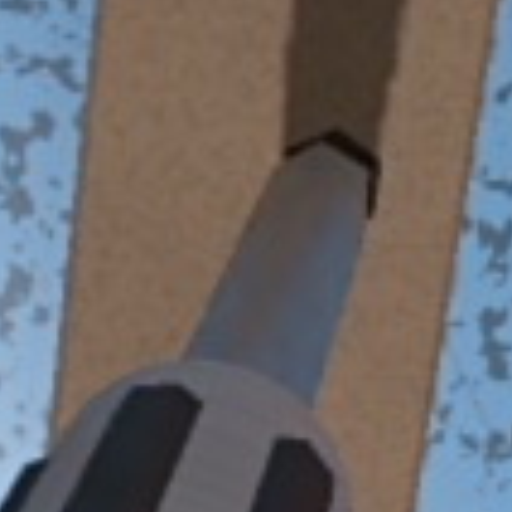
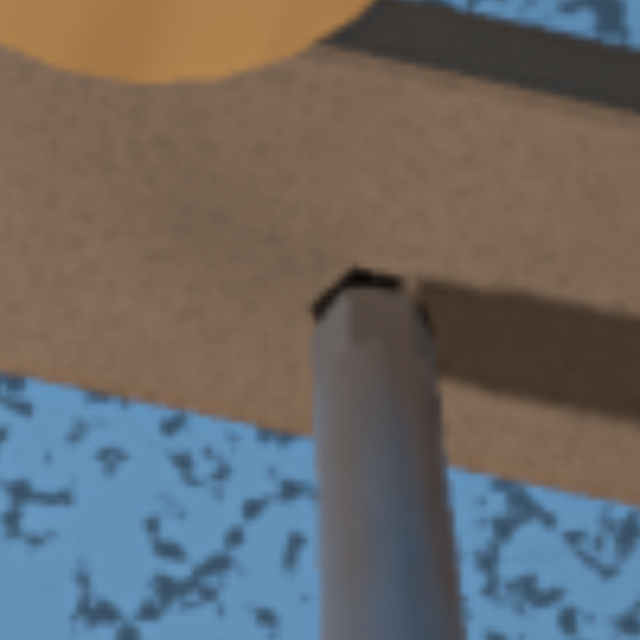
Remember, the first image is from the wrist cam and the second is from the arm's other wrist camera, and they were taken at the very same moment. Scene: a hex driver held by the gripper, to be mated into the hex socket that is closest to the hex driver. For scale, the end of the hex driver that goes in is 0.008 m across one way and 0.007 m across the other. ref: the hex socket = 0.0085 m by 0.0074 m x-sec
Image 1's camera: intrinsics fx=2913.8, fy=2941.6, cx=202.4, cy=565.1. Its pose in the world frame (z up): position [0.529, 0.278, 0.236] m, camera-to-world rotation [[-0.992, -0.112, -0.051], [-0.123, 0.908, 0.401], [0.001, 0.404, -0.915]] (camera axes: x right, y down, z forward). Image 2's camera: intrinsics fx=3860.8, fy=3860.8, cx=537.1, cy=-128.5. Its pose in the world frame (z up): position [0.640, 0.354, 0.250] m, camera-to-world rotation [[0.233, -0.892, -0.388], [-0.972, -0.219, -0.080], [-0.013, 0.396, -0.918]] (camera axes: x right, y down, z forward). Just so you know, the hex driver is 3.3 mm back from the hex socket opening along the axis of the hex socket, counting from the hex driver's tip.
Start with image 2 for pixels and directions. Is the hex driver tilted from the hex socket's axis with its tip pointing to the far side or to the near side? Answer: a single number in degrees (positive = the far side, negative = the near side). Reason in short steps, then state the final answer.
If it were straight, the hex driver would be seen about 30° from end-on
It's seen about 23° from end-on
Its rear end leans 30 - 23 = 7° to the near side, so its tip points to the far side
Answer: 7
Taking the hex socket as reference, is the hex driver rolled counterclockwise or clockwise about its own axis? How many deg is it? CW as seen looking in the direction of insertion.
counterclockwise, 7°
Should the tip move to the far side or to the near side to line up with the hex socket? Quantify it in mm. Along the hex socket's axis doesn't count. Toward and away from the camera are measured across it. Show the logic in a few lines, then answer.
Image 2: tip at (371, 335), hex socket at (372, 320)
Image 1: tip at (320, 195), hex socket at (329, 183)
Let g be the gap along the axis, d the offset away from image 2's camera, and s the offset to the right in image 2
s ≈ 0.1 mm
In image 2 it looks 1.0 mm out along the axis: 0.5 g + 0.87 d = 1.0
In image 1 it looks -0.7 mm across the axis (right is positive): 0.99 d + 0.15 s = -0.7
Solving: g = 3.3 mm, d = -0.7 mm
Answer: far side, 0.7 mm
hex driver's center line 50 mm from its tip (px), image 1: (244, 390)
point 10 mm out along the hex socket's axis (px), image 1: (335, 224)
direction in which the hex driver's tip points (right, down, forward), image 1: [0.12, -0.34, 0.93]
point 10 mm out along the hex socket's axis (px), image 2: (363, 399)
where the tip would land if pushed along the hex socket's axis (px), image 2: (374, 310)
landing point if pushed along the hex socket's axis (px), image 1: (318, 182)
